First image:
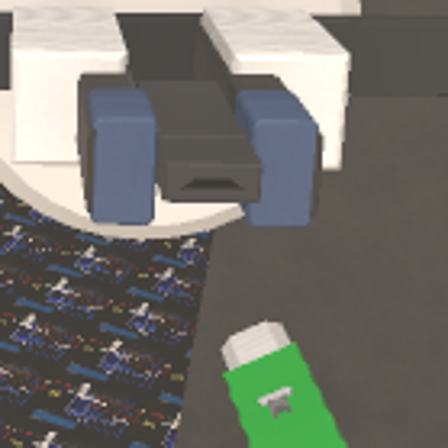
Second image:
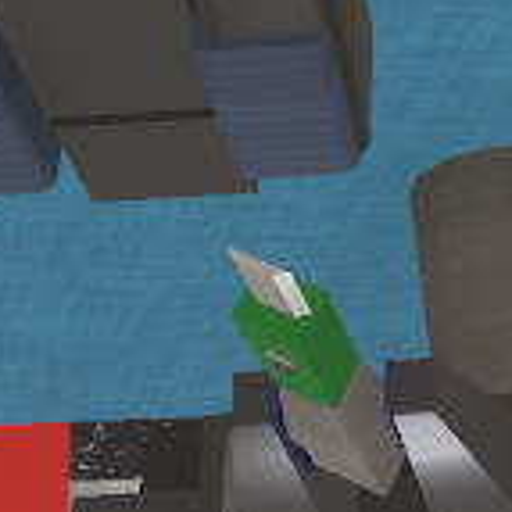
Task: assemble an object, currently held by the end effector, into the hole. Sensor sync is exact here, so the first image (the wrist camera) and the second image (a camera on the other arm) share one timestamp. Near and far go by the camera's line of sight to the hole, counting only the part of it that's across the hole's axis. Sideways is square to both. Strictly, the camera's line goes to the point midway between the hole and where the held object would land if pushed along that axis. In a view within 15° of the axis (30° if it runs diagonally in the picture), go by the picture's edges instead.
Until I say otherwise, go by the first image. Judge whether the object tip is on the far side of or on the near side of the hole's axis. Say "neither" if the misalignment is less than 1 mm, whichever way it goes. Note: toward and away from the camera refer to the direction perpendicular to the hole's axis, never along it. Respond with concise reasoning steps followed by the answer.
The first image: tip at (249, 332), hole at (212, 184)
The second image: tip at (255, 263), hole at (179, 168)
Let g be the gap along the axis, d the offset away from the first image's camera, and s the offset to the right in the first image
s ≈ -2.7 mm
In the first image it looks 17.1 mm out along the axis: 0.35 g + 0.94 d + 0.02 s = 17.1
In the second image it looks 11.7 mm out along the axis: 0.53 g - 0.56 d + 0.64 s = 11.7
Solving: g = 32.0 mm, d = 6.3 mm
Final answer: far side
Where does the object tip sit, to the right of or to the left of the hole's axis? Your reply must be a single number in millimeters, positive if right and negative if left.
-2.7
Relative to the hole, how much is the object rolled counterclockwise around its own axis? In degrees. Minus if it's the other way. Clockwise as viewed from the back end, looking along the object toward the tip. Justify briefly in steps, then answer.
Across its tip, its midline runs from (220, 345) to (278, 319)
Matched to the hole, that would run from (217, 332) to (280, 332)
So it's rolled about 27° counterclockwise
Final answer: 27
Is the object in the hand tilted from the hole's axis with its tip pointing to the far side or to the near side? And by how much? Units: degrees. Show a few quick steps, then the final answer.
If it were straight, the object would be seen about 27° from end-on
It's seen about 30° from end-on
Its back end leans 30 - 27 = 3° to the far side, so its tip points to the near side
Final answer: near side, 3 degrees
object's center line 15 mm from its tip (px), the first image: (279, 401)
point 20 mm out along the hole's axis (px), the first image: (235, 237)
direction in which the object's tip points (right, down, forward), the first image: [0.00, -0.34, 0.94]
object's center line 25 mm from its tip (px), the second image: (305, 350)
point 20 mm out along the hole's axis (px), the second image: (226, 275)
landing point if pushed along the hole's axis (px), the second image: (186, 94)
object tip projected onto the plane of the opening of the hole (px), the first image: (210, 231)
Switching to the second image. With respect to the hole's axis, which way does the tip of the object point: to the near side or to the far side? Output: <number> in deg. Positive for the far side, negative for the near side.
-2
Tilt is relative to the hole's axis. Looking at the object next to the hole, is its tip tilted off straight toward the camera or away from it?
Its tip is tilted off toward the camera.
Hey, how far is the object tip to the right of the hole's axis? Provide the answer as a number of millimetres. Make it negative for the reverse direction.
2.9
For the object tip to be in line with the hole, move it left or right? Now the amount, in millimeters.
left, 2.9 mm
